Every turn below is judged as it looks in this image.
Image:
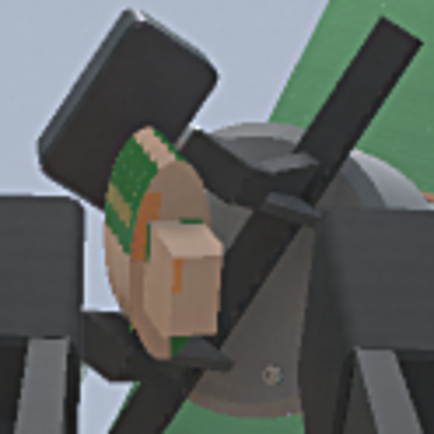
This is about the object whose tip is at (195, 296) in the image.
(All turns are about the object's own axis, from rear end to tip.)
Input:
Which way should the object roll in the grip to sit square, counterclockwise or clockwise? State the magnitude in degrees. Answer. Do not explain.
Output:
30° clockwise
